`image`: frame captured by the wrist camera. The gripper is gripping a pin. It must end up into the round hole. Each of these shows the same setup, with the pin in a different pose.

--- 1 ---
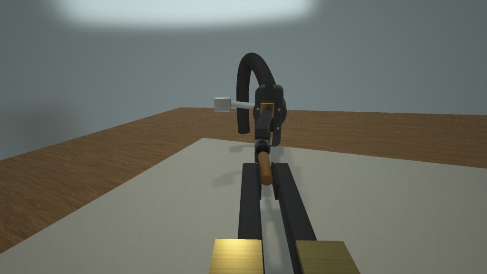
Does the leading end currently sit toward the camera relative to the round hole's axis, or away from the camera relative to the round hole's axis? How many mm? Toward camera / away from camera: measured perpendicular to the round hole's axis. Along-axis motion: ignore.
0.0 mm
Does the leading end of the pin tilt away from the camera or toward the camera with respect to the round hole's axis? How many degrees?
0 deg
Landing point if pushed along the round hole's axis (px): (262, 151)

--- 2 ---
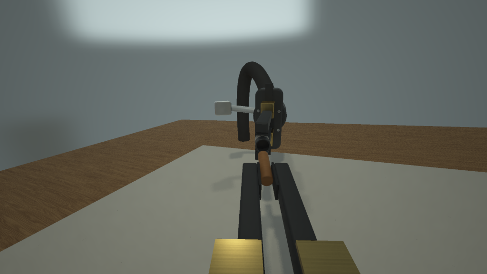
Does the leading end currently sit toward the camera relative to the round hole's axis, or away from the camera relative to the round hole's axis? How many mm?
Away, 5.1 mm
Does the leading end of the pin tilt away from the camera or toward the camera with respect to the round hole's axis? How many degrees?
Toward, 6 deg
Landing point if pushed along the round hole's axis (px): (262, 150)

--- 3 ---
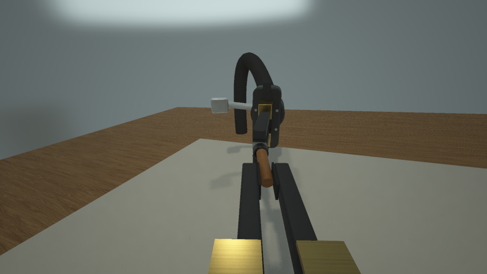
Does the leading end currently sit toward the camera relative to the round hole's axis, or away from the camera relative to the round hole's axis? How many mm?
Toward, 5.1 mm
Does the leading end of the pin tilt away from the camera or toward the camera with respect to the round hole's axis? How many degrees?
Toward, 9 deg
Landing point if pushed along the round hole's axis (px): (260, 149)

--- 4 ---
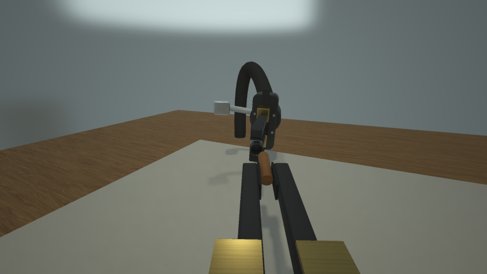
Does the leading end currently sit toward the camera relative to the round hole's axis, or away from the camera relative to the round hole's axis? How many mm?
Toward, 7.9 mm
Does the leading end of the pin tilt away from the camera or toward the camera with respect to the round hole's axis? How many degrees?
Toward, 2 deg
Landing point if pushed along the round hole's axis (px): (261, 143)

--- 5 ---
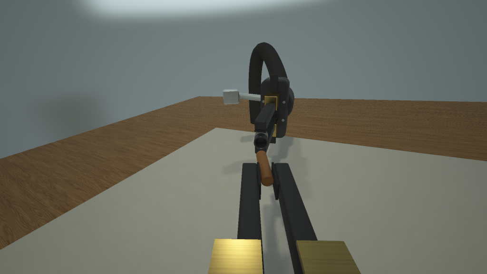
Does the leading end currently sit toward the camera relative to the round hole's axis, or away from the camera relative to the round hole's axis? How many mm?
Toward, 1.5 mm
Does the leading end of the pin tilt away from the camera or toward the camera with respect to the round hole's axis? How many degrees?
0 deg
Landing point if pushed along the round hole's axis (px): (262, 142)

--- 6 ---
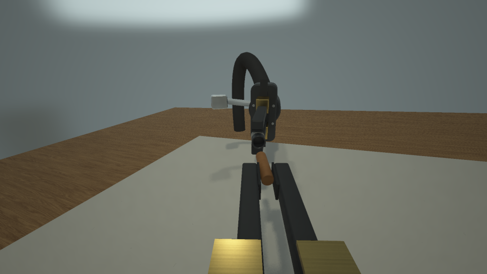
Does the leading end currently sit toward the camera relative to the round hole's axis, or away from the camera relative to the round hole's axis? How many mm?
Away, 2.0 mm
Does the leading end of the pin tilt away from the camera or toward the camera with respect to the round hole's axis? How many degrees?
Toward, 1 deg
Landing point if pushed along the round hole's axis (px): (258, 144)
